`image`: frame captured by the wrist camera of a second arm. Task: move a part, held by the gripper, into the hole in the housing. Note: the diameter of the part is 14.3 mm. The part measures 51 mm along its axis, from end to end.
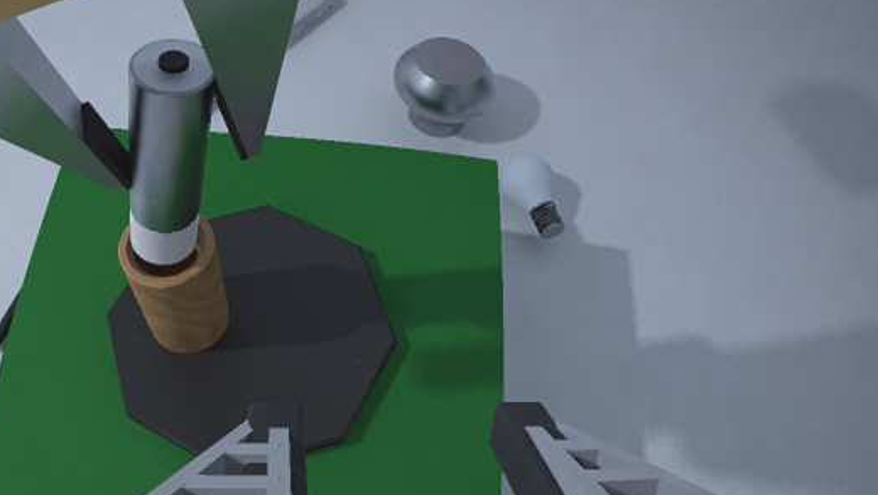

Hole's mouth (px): (165, 244)
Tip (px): (163, 237)
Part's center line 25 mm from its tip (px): (167, 163)
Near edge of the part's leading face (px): (172, 264)
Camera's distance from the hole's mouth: 15.3 cm
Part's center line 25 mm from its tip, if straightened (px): (141, 167)
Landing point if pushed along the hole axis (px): (165, 243)
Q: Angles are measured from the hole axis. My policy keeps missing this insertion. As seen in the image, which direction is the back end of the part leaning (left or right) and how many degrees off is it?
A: Right, 11 degrees
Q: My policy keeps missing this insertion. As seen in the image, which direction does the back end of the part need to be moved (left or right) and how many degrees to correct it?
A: Left, 11 degrees
